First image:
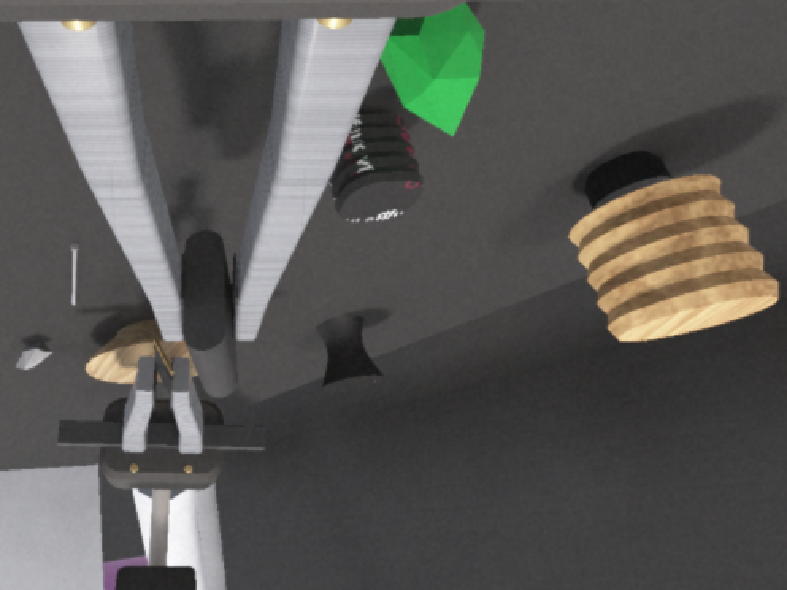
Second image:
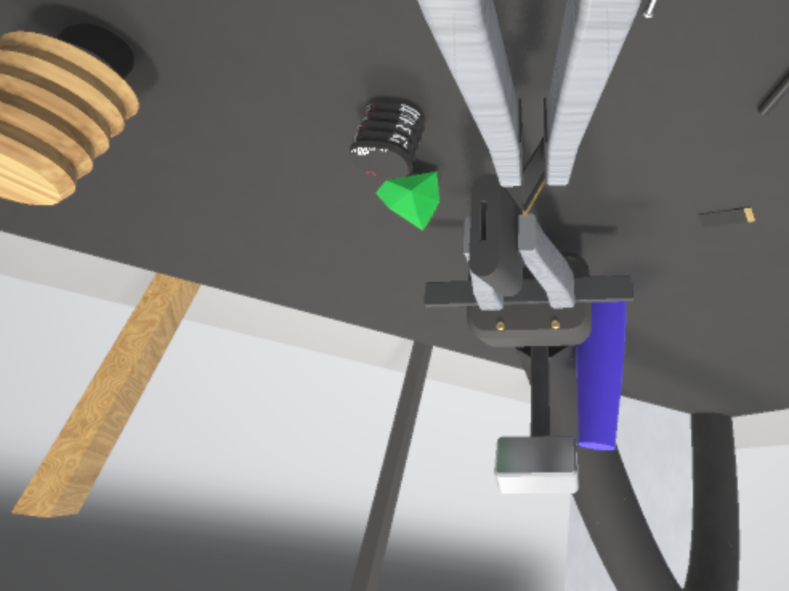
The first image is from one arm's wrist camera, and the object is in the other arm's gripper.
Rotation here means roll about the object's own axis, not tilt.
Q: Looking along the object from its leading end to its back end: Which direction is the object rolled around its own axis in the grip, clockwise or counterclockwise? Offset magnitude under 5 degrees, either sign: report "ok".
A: counterclockwise

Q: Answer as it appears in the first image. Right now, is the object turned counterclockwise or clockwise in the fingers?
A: counterclockwise

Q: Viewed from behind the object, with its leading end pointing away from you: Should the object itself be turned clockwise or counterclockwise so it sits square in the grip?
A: counterclockwise

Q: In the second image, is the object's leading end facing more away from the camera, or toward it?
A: away
